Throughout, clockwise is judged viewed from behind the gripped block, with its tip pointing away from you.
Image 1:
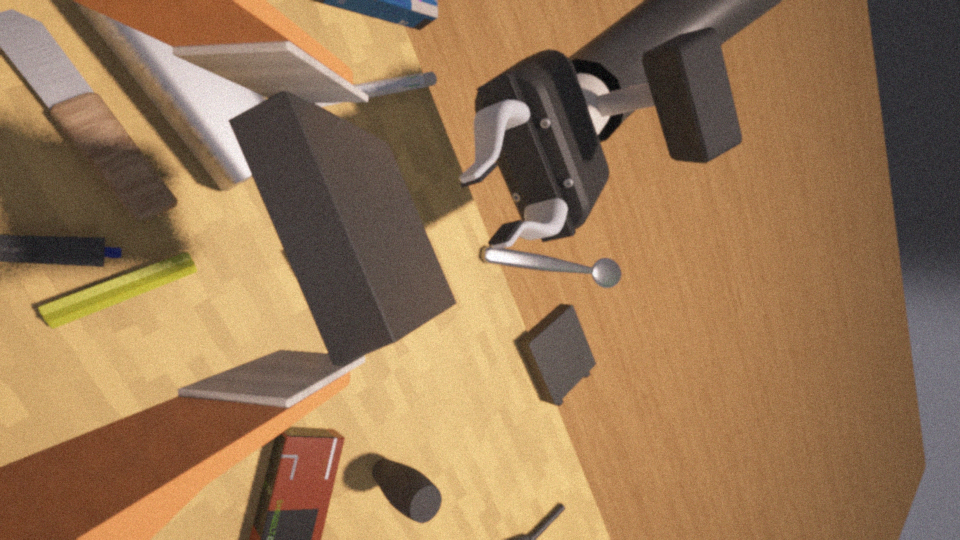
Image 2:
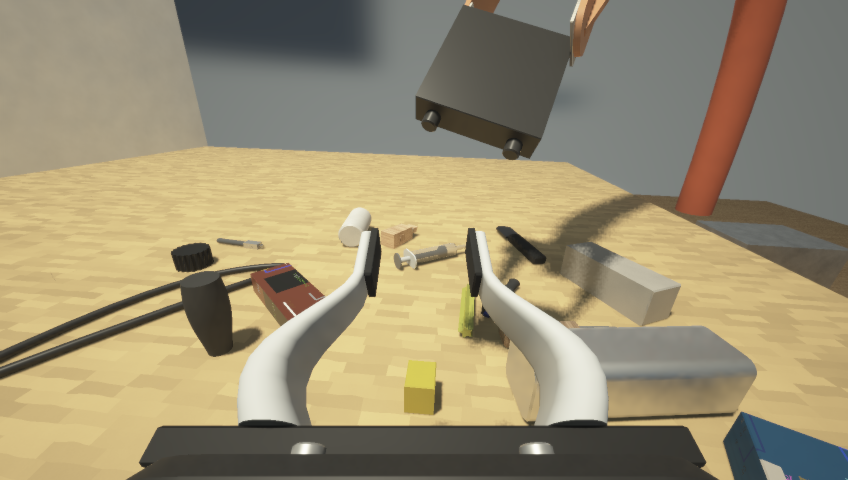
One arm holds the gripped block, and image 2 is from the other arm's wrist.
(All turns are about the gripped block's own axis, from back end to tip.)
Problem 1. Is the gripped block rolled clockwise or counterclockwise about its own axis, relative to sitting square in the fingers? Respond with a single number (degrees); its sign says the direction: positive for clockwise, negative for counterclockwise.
-25.3

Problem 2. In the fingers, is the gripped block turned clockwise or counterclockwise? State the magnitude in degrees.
25.3° counterclockwise
